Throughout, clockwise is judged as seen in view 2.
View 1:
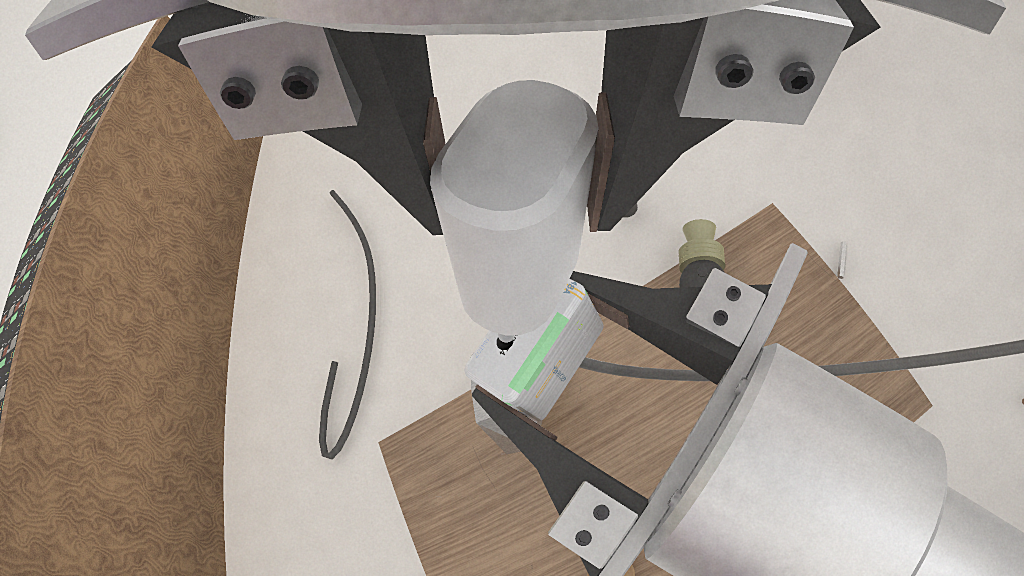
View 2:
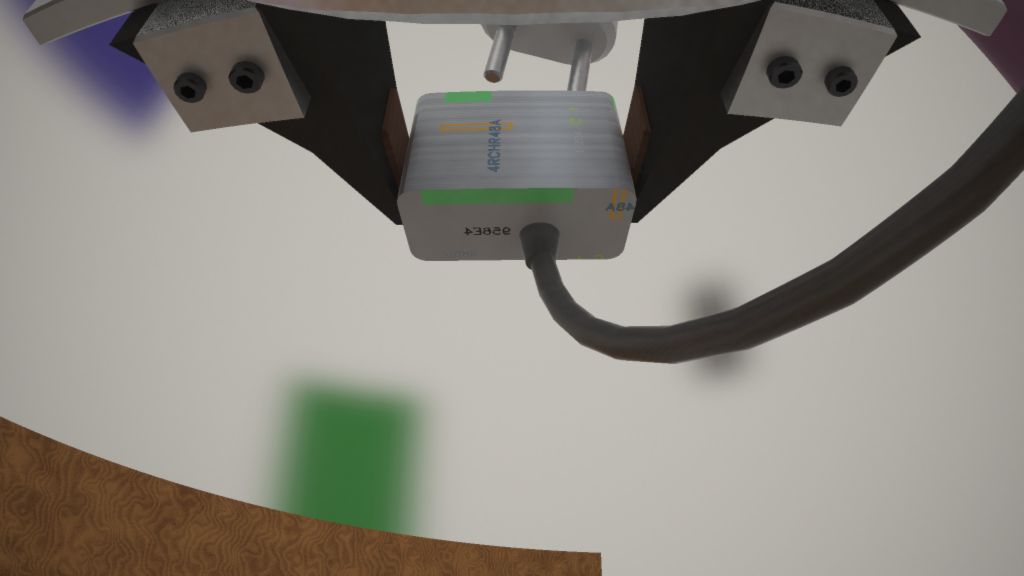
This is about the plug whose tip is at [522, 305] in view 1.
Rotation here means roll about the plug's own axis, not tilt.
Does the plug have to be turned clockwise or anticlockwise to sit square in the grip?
clockwise
